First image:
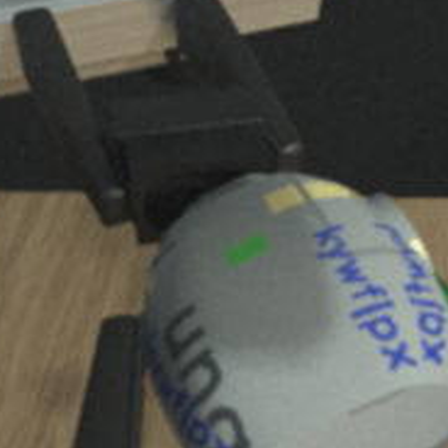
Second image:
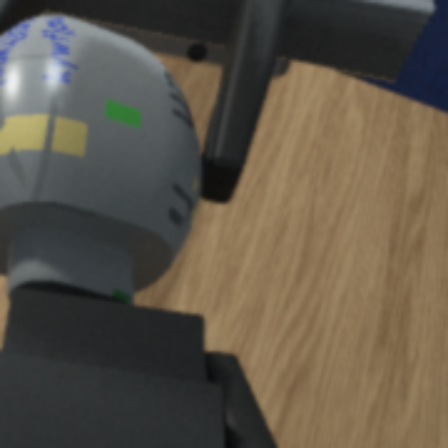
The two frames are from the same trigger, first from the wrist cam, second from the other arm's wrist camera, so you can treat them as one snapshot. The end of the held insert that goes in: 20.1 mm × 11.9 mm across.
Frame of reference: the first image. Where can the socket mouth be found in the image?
[203, 202]
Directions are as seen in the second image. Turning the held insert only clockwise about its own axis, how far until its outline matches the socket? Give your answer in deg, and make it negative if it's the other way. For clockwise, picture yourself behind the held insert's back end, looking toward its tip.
20.9
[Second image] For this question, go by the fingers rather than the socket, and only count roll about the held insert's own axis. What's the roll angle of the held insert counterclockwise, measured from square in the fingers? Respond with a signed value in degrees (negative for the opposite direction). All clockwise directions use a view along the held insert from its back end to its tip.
21.8
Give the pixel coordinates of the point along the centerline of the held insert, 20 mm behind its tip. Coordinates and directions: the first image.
[266, 282]
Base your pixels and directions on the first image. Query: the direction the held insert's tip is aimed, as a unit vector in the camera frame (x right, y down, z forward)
[-0.27, -0.60, 0.75]
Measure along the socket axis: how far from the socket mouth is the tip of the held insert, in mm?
3 mm
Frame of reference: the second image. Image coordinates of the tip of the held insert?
[69, 305]
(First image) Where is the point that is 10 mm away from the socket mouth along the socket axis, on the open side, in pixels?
[213, 236]
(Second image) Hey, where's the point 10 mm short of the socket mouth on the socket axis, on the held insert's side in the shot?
[102, 273]
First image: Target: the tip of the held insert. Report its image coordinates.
[230, 208]
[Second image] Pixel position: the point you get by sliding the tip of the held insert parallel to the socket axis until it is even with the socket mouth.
[67, 324]
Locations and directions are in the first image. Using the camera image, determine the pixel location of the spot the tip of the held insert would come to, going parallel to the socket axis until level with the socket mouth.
[226, 197]
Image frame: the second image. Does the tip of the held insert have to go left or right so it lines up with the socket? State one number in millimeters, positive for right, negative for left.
5
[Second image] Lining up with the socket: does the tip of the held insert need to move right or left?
right
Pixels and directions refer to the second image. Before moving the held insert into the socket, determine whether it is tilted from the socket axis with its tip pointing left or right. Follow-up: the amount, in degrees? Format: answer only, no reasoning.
4.4° right
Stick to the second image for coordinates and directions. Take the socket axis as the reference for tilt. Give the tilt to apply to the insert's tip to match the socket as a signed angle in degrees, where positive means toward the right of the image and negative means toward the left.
-4.4°
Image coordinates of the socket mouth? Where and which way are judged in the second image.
[97, 329]
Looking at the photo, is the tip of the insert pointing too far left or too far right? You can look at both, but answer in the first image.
It's pointing too far left.
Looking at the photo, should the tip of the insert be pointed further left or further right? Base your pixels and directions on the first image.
It should be pointed further right.
